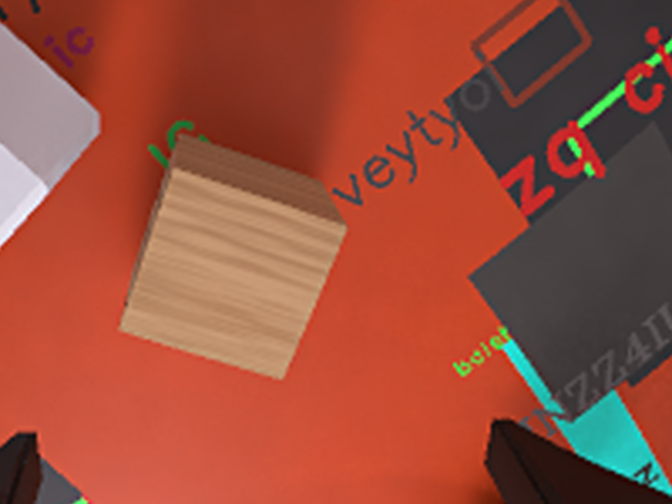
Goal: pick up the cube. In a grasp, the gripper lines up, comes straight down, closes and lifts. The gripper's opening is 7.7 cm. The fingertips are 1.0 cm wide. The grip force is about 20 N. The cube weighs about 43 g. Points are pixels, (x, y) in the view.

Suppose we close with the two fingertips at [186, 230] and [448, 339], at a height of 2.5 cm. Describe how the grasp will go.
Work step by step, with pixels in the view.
Way in: a finger hits the cube at [176, 270].
Answer: A finger hits the cube on the way in.
